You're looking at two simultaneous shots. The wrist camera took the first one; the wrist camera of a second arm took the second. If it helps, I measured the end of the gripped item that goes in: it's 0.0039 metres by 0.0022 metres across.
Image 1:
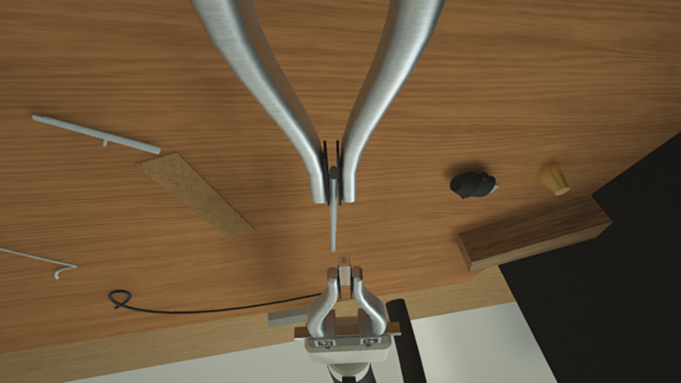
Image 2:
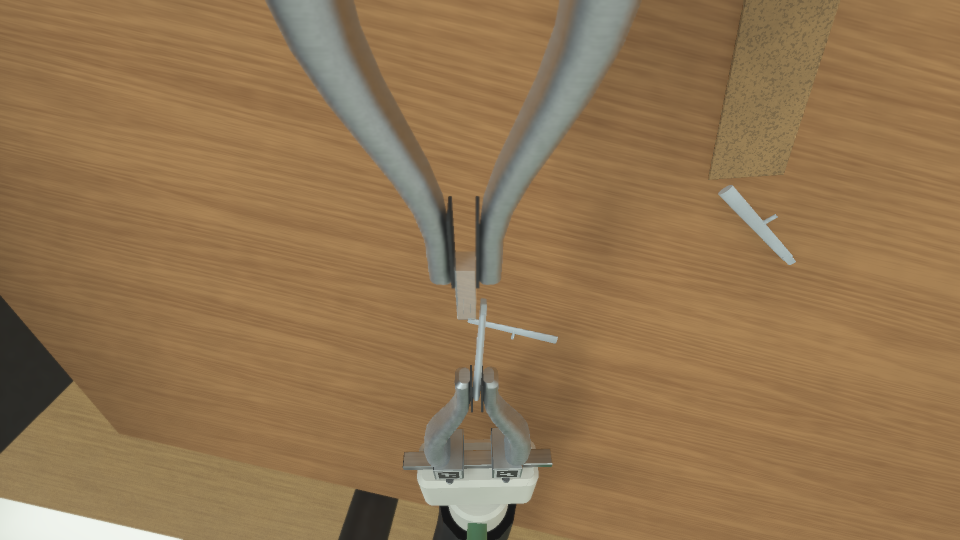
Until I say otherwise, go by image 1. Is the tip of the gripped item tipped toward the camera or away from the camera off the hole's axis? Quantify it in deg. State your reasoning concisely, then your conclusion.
If it were straight, the gripped item would be seen about 31° from end-on
It's seen about 27° from end-on
Its tail end leans 31 - 27 = 4° toward the camera, so its tip points away from the camera
Answer: away, 4°
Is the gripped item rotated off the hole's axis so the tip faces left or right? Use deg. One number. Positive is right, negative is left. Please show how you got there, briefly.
Tip at [333, 249]
50 mm back along its center line: [333, 193]
If it were straight, that would be at [327, 188]
The difference has a component of 5.6 px right
At about 2.36 px/mm, that's 5.6 / 2.36 = 2.4 mm
Its tail end leans asin(2.4 / 50) = 3° that way, so its tip points left
Answer: -3
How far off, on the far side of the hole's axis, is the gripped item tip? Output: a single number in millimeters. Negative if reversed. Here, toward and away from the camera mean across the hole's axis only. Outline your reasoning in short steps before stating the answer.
Image 1: tip at [333, 249], hole at [344, 259]
Image 2: tip at [484, 301], hole at [467, 310]
Let g be the gap along the axis, d the offset away from image 1's camera, and s the offset to the right in image 1
s ≈ -5.5 mm
In image 1 it looks 6.0 mm out along the axis: 0.48 g + 0.88 d + 0.03 s = 6.0
In image 2 it looks -2.7 mm out along the axis: 0.59 g - 0.81 d - 0.07 s = -2.7
Solving: g = 2.5 mm, d = 5.6 mm
Answer: 5.6
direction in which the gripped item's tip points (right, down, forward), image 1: [-0.02, 0.62, 0.79]
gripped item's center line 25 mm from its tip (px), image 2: [480, 343]
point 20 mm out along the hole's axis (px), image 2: [468, 342]
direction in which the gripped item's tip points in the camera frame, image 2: [0.05, -0.70, -0.71]
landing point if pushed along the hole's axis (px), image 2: [484, 297]
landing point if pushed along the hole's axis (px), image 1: [333, 251]
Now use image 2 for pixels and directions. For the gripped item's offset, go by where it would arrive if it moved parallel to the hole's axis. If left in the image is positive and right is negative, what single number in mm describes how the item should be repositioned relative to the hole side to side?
+5.7 mm
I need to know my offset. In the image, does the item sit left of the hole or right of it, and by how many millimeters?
Right of it, 5.7 mm
